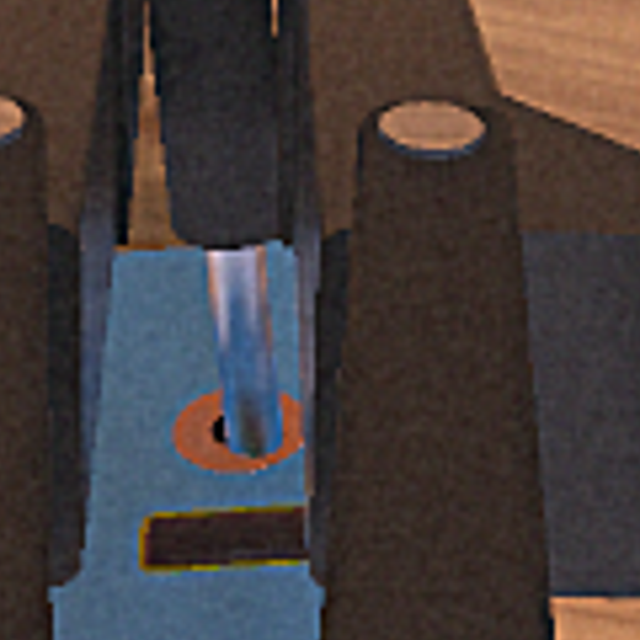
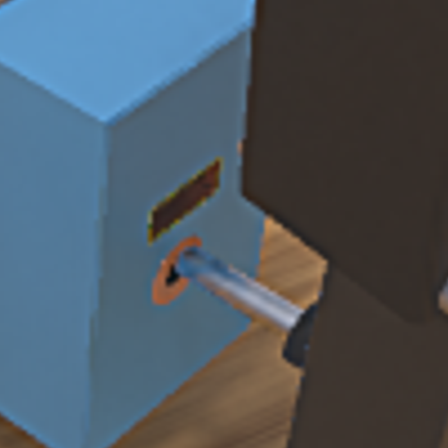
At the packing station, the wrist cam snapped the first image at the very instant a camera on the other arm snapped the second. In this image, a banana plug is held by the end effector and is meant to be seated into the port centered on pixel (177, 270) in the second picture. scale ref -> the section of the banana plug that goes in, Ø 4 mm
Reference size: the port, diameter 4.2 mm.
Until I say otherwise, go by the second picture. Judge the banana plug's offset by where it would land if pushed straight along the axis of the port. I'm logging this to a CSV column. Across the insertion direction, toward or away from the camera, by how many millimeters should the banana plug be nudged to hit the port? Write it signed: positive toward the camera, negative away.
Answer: -4
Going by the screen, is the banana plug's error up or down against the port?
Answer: The error is up on the screen.
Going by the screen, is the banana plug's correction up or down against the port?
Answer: The correction is down on the screen.
